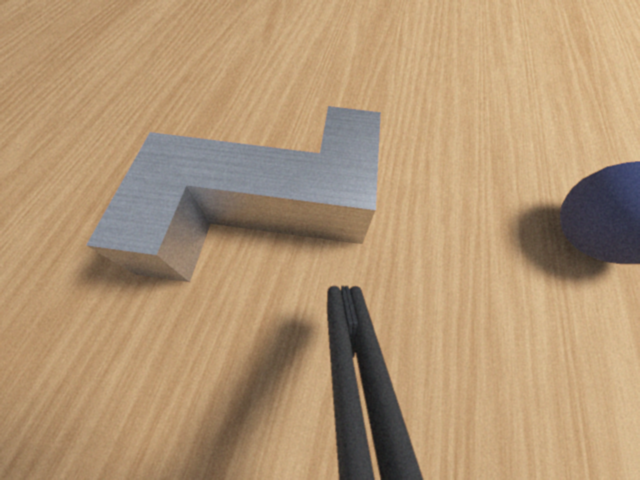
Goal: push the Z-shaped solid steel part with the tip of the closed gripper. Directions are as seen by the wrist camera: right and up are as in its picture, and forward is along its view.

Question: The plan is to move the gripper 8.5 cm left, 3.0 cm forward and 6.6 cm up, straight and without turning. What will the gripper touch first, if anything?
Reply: The Z-shaped solid steel part
